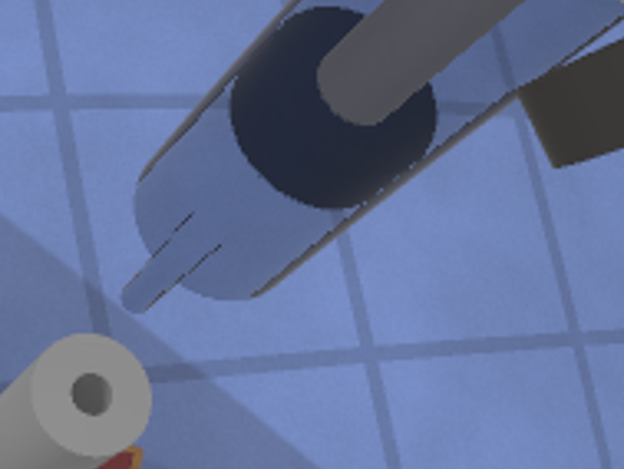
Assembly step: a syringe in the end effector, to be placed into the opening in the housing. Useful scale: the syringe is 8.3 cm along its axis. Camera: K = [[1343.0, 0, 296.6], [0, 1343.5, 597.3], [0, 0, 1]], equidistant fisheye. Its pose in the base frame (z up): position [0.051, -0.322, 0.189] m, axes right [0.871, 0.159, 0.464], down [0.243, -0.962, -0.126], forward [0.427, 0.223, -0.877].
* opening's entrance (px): (92, 394)
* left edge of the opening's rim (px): (71, 391)
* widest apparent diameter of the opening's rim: 44 px
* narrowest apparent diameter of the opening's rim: 40 px
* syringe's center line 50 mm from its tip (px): (425, 23)
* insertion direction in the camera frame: [-0.46, 0.13, 0.88]
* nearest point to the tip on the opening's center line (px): (119, 372)
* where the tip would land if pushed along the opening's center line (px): (107, 324)
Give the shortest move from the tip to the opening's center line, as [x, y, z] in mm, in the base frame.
[0.1, -7.5, 0.0]
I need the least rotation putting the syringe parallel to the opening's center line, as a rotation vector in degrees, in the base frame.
[2, 1, 0]
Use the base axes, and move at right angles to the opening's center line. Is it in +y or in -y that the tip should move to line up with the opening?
-y
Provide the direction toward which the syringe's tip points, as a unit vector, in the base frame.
[0.01, -0.04, -1.00]
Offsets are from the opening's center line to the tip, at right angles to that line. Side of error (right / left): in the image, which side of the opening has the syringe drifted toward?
Right
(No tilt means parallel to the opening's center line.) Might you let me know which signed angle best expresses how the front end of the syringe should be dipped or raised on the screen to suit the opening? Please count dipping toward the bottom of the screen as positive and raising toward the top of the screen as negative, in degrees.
-2°
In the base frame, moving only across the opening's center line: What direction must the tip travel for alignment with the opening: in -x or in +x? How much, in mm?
+x, 0.1 mm
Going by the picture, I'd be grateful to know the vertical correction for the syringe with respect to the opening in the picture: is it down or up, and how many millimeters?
Down, 7.4 mm
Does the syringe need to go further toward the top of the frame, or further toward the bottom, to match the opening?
Further toward the bottom
